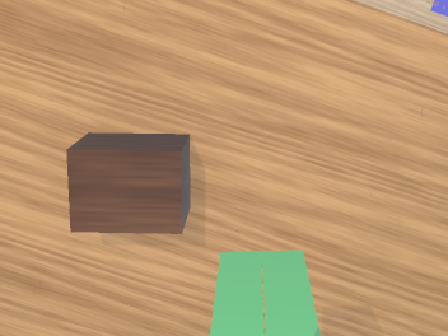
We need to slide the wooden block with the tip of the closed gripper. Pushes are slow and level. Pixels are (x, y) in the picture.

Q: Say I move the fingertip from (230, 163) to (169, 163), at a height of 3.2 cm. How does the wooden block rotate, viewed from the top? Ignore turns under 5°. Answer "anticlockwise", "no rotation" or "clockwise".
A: anticlockwise
